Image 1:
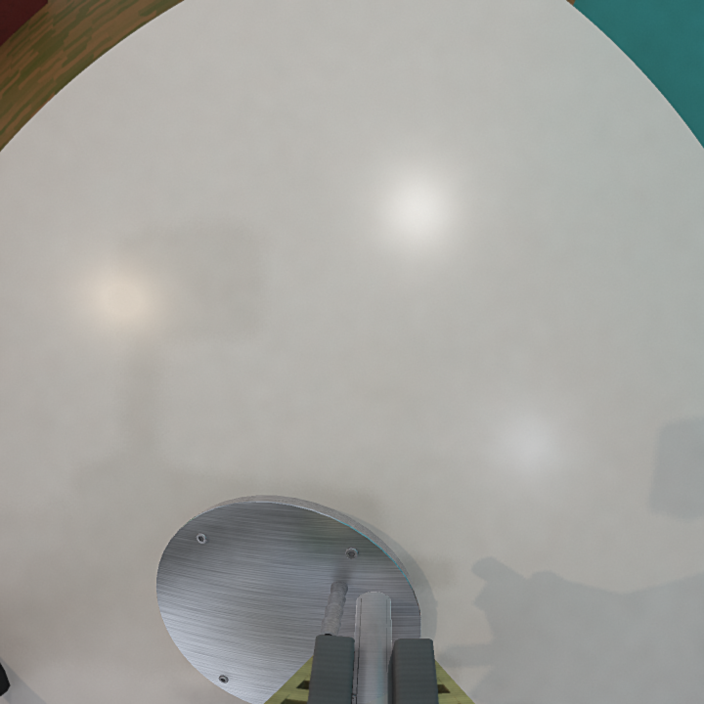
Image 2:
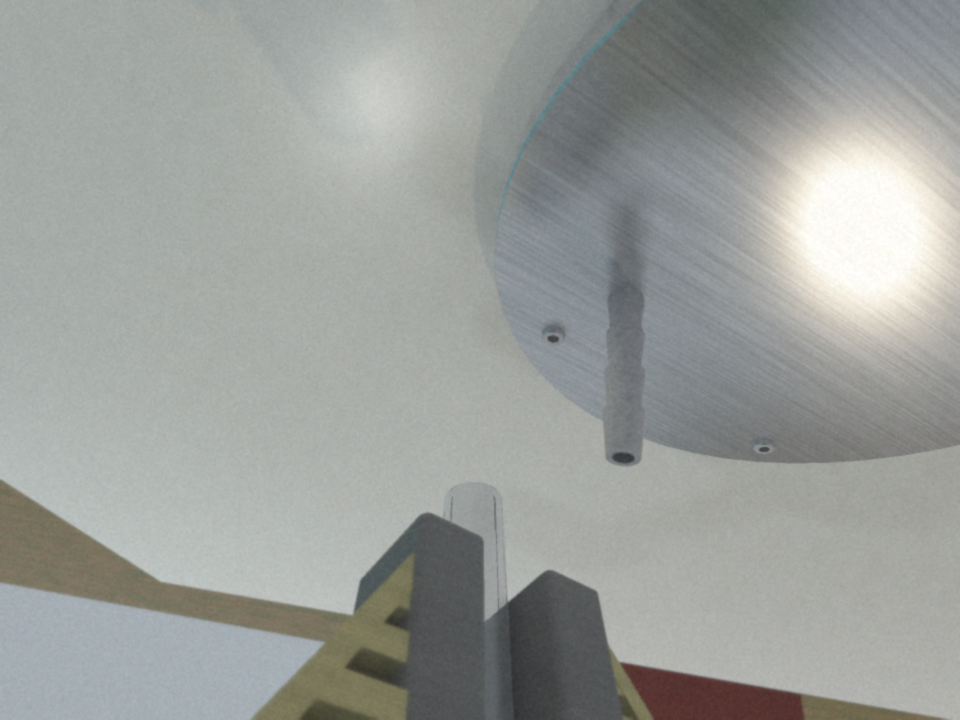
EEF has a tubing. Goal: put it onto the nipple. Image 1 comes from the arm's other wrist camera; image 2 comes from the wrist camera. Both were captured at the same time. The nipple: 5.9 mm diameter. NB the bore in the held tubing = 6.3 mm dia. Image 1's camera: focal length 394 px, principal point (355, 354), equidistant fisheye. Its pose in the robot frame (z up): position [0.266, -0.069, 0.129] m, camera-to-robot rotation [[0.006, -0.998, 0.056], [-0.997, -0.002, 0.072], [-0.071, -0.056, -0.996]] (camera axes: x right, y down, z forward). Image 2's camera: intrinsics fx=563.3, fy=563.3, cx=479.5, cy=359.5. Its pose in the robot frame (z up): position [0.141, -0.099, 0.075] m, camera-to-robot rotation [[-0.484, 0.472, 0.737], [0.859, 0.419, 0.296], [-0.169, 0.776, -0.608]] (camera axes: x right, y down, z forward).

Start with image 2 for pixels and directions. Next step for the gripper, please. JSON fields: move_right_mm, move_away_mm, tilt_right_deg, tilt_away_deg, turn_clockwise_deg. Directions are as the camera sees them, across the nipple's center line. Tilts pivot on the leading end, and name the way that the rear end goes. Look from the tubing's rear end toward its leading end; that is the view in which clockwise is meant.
{"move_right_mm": 19.5, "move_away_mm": -8.2, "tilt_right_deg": -10, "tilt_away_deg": 19, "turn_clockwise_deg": 0}
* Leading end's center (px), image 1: (373, 600)
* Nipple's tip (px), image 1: (328, 637)
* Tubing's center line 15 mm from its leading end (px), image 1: (372, 651)
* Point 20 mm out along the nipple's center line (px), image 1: (317, 684)
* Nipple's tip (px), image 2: (623, 457)
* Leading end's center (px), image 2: (473, 501)
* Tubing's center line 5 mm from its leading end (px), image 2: (473, 529)
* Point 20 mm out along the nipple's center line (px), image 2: (620, 618)
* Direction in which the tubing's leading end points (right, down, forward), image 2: [0.00, -0.54, 0.84]
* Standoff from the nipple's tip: 0.0055 m
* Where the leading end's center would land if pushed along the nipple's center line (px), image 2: (480, 467)
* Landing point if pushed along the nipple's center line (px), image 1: (374, 589)
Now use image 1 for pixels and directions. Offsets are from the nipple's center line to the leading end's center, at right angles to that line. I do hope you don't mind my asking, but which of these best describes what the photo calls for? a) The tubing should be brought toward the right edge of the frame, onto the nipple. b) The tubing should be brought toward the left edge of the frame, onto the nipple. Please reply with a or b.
b
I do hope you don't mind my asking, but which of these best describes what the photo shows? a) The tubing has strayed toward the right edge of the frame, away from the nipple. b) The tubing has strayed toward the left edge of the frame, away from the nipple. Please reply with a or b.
a
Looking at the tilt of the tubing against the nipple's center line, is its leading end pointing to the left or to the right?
Left
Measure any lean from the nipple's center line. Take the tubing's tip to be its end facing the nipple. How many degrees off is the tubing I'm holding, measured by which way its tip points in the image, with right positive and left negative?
-3.9°
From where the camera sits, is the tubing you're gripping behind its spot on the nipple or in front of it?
In front
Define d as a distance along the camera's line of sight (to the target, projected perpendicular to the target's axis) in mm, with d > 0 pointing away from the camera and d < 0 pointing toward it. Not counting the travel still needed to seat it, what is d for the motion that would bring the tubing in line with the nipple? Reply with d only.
18.6
